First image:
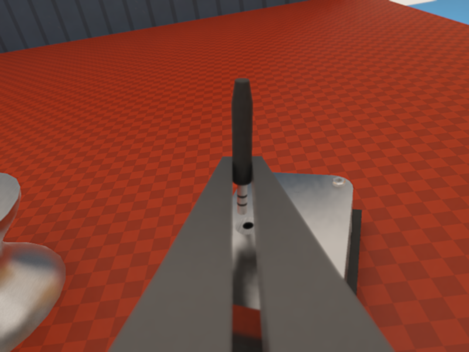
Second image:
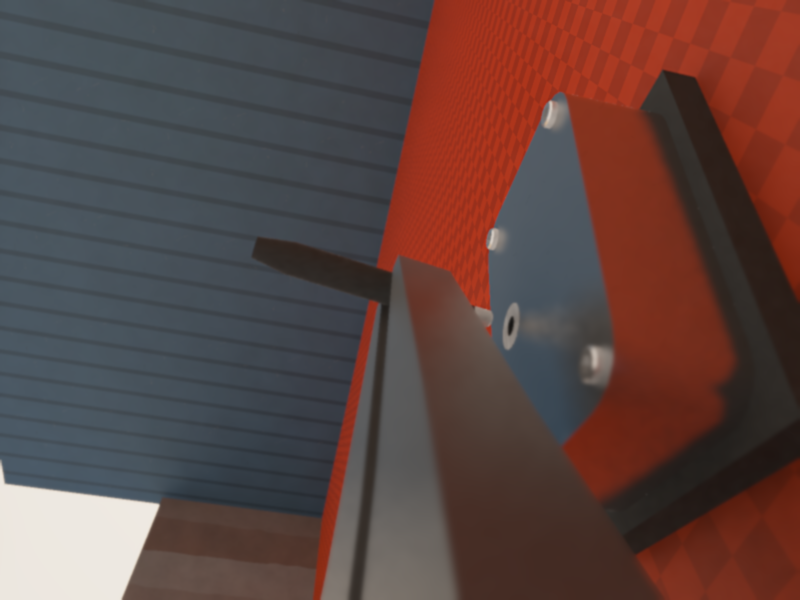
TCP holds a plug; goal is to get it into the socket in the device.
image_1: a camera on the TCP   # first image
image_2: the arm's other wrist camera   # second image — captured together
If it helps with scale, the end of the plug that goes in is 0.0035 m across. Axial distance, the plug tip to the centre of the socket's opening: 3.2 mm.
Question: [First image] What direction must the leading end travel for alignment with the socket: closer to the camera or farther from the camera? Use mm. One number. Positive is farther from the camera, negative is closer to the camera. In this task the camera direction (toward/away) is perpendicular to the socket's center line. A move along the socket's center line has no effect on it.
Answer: -3.7
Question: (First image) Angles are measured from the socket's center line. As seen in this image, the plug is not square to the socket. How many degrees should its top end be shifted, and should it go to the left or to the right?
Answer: 8 degrees, to the left
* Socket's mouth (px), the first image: (248, 225)
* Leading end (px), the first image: (242, 212)
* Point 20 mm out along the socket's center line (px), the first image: (240, 179)
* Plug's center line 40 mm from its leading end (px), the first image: (242, 107)
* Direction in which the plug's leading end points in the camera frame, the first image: [0.02, 0.85, 0.53]
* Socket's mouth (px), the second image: (510, 326)
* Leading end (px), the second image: (490, 319)
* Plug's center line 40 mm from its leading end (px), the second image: (298, 260)
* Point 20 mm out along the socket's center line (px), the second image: (411, 308)
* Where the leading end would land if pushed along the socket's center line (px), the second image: (505, 322)
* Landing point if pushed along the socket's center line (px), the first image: (243, 219)
